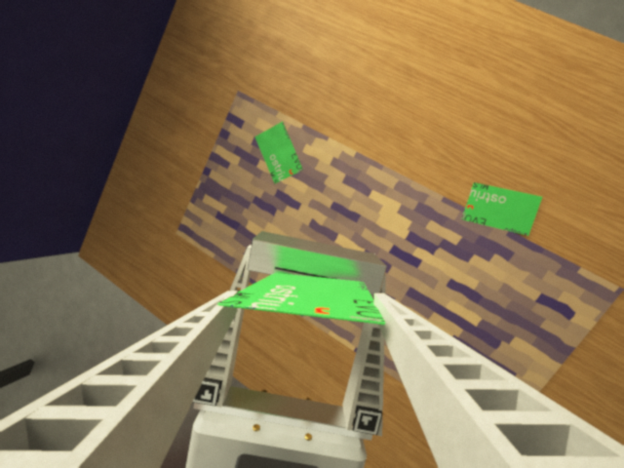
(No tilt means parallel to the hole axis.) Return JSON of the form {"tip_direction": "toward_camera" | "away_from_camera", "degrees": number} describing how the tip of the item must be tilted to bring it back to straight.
{"tip_direction": "toward_camera", "degrees": 10}
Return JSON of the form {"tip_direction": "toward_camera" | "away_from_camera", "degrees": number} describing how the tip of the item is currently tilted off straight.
{"tip_direction": "away_from_camera", "degrees": 10}
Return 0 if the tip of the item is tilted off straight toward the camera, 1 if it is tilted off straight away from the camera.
1
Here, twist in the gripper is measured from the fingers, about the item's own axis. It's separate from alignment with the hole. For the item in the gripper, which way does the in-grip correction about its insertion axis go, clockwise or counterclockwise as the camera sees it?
counterclockwise
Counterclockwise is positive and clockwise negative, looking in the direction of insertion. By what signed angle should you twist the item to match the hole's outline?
-7°
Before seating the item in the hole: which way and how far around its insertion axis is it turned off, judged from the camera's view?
counterclockwise 7°
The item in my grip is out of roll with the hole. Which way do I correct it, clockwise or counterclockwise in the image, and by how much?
Clockwise, by 7°.
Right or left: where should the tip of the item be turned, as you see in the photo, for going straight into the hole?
left
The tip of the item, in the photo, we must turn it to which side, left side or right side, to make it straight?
left
